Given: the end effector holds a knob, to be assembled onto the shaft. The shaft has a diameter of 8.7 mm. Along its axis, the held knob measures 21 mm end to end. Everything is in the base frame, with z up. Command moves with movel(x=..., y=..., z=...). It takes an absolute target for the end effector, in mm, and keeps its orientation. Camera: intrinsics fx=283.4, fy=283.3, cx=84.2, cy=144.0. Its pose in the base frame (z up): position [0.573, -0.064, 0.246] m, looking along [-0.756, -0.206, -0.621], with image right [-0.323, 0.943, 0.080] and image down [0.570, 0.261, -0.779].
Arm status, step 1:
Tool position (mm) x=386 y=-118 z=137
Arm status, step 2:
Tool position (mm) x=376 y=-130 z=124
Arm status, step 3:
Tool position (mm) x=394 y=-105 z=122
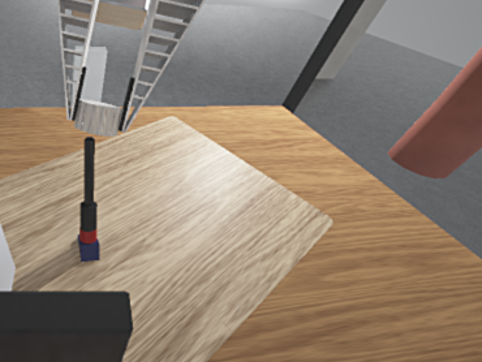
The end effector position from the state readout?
x=394 y=-105 z=122

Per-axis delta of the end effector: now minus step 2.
x=18 y=25 z=-2
